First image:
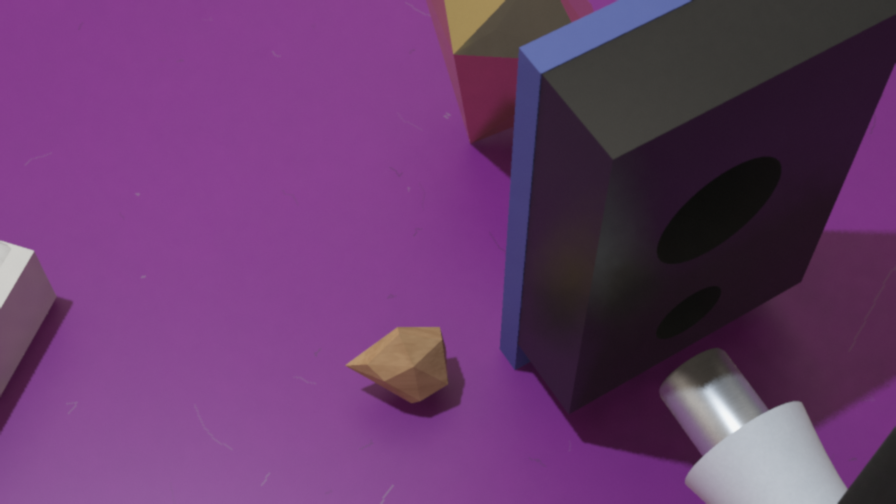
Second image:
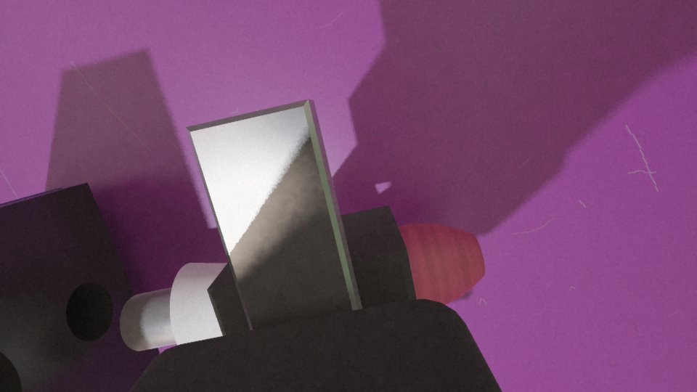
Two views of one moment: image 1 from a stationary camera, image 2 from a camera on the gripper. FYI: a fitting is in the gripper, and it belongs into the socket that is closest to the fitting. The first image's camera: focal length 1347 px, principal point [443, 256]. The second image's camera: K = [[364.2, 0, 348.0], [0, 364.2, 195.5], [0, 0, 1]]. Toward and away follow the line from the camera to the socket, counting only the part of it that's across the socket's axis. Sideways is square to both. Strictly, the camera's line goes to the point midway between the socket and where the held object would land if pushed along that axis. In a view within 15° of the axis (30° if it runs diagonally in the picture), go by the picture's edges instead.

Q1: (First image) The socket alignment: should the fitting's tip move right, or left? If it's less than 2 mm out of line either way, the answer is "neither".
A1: right

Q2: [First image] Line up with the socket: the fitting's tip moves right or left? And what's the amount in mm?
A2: right, 7.0 mm

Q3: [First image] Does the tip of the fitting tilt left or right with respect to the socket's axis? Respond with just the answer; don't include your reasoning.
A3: right

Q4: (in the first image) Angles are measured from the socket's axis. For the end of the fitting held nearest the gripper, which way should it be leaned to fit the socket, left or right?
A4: right

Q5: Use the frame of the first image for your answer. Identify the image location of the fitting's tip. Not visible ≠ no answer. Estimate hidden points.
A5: [690, 371]

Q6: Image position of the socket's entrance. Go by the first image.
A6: [688, 312]

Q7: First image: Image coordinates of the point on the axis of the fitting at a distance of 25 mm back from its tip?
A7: [766, 474]

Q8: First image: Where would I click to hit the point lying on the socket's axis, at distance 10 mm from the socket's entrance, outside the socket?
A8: [718, 350]

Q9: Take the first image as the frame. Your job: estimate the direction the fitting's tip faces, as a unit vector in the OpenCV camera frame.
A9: [-0.50, -0.75, 0.44]

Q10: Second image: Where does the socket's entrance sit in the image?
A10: [91, 310]

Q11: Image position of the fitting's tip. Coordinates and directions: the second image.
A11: [138, 322]

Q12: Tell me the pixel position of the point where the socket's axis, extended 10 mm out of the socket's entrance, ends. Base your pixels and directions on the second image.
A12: [124, 303]

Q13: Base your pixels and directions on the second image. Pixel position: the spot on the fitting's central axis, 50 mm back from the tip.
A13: [307, 288]

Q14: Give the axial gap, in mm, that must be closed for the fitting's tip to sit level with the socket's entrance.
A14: 10.4 mm

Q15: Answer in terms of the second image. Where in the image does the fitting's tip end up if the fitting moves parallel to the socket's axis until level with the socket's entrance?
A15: [104, 329]

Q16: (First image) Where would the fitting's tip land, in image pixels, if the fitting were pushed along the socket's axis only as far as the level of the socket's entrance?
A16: [659, 332]

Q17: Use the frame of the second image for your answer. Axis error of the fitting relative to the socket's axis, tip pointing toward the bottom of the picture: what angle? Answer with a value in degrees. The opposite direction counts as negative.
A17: -0.6

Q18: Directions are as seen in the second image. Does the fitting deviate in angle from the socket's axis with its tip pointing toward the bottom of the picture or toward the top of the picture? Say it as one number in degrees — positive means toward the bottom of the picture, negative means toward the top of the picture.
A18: -0.6
